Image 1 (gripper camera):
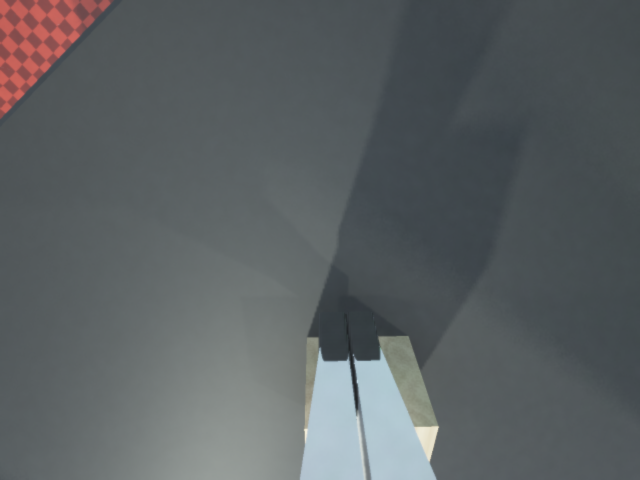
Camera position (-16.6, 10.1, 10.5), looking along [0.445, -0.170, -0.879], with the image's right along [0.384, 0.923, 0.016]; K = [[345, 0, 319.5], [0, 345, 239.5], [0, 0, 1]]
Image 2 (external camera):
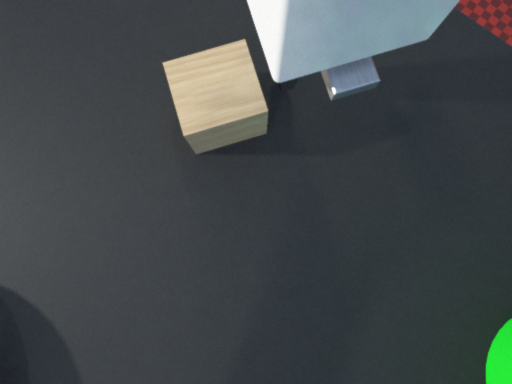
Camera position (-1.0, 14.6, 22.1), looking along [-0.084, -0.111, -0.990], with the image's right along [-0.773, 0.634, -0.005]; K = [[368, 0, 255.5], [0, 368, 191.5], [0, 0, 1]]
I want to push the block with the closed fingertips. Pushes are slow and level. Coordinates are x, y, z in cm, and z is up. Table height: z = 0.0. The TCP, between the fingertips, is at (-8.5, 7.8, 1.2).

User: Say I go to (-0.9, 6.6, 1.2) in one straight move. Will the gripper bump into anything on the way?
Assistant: Yes.
